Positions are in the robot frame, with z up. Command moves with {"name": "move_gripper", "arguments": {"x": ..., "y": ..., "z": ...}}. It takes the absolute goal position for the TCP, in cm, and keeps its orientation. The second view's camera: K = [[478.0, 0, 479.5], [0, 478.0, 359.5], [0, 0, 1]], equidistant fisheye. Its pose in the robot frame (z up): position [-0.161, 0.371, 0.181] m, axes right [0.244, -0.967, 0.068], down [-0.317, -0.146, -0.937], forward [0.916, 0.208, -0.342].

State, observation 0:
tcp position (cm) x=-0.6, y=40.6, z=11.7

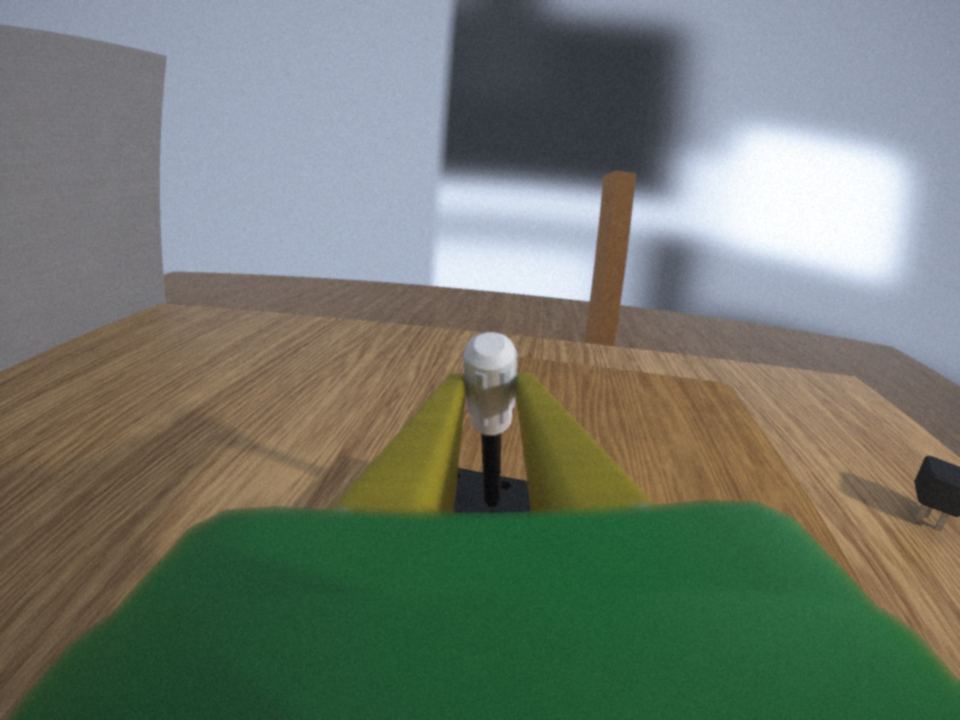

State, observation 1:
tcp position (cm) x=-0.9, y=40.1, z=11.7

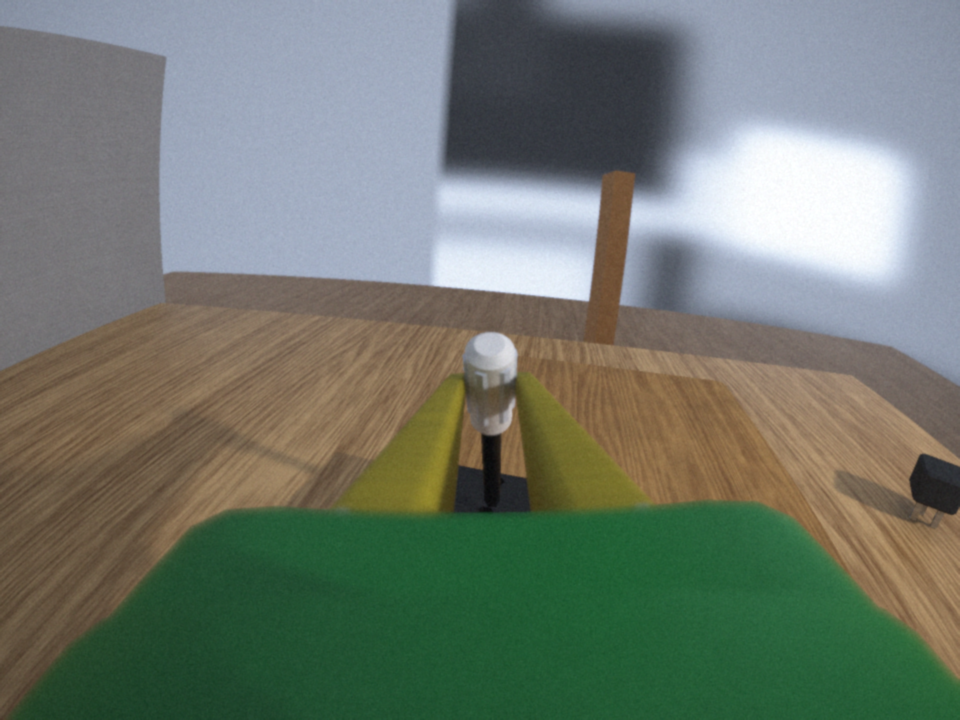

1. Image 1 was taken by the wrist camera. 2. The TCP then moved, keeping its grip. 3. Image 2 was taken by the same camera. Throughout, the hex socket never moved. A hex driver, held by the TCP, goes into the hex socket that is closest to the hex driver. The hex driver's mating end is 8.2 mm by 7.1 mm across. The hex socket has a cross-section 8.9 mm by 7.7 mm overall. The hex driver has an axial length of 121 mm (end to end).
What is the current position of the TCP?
x=-0.9, y=40.1, z=11.7
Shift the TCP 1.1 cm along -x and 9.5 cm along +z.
{"name": "move_gripper", "arguments": {"x": -2.0, "y": 40.1, "z": 21.2}}
